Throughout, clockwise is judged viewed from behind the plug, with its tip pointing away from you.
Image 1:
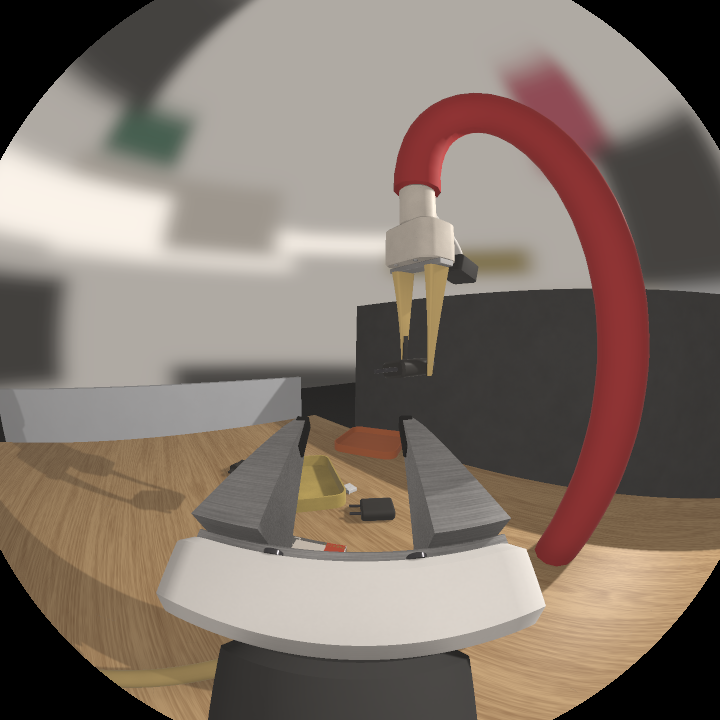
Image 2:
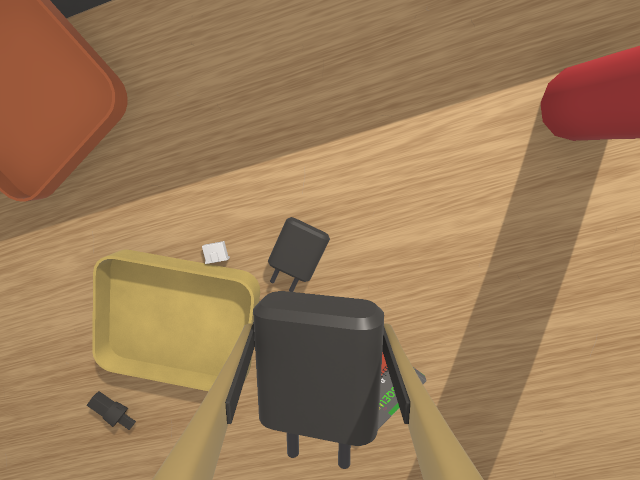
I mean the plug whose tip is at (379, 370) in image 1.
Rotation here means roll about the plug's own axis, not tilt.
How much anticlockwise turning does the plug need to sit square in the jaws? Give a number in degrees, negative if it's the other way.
14

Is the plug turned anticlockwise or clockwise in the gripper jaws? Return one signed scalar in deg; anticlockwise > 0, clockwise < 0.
-14
